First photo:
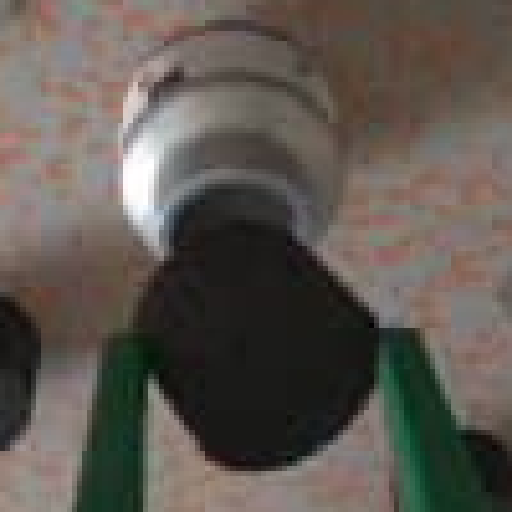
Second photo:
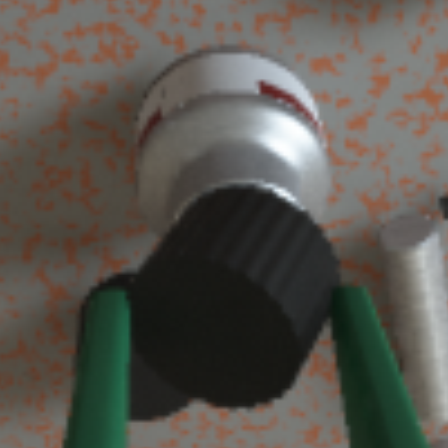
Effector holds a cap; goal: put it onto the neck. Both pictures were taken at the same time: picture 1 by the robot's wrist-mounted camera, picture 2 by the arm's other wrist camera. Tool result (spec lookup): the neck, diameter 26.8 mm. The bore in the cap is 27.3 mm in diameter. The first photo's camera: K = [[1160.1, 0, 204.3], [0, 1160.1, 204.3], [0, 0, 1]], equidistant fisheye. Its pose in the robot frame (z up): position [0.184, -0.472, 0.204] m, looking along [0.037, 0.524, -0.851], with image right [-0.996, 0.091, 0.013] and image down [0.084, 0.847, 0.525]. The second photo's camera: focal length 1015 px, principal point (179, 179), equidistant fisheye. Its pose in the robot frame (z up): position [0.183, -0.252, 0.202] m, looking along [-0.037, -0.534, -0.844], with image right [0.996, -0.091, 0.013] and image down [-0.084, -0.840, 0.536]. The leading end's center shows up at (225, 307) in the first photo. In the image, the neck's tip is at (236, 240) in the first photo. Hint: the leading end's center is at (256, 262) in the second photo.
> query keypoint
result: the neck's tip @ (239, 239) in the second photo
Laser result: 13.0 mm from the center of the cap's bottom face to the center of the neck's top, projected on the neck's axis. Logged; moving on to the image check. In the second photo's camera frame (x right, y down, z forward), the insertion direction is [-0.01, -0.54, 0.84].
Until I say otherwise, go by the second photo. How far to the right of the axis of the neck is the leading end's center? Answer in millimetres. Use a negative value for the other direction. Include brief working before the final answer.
Leading end at (256, 262), neck at (239, 239)
Gap along the axis ≈ 13.0 mm
Pushed straight on, it lands at (251, 221)
Its miss has a component of 13.8 px right
Scale that way ≈ 5.22 px/mm
Offset = 13.8 / 5.22 = 2.6 mm
So: 2.6
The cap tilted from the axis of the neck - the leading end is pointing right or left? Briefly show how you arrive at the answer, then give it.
Leading end at (256, 262)
20 mm back along its center line: (213, 329)
If it were straight, that would be at (265, 336)
The difference has a component of 50.4 px left
At about 6.07 px/mm, that's 50.4 / 6.07 = 8.3 mm
Its rear end leans asin(8.3 / 20) = 25° that way, so its leading end points right
So: right
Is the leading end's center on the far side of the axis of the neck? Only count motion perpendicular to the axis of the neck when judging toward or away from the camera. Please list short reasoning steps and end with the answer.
The second photo: leading end at (256, 262), neck at (239, 239)
The first photo: leading end at (225, 307), neck at (236, 240)
Let g be the gap along the axis, d the offset away from the second photo's camera, and s the offset to the right in the second photo
s ≈ 2.6 mm
In the second photo it looks 4.5 mm out along the axis: 0.59 g + 0.81 d - 0.01 s = 4.5
In the first photo it looks 10.5 mm out along the axis: 0.55 g - 0.83 d + 0.05 s = 10.5
Solving: g = 13.0 mm, d = -3.9 mm
So: no
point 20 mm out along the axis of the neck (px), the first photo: (240, 313)
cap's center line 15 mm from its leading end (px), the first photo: (269, 361)
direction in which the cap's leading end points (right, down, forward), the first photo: [-0.43, -0.47, 0.77]
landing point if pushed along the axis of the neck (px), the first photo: (223, 261)
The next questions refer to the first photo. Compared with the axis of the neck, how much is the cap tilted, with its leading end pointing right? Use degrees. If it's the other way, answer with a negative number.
-25
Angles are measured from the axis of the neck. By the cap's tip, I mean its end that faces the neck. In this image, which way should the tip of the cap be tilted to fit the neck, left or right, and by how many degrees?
Right, 25 degrees
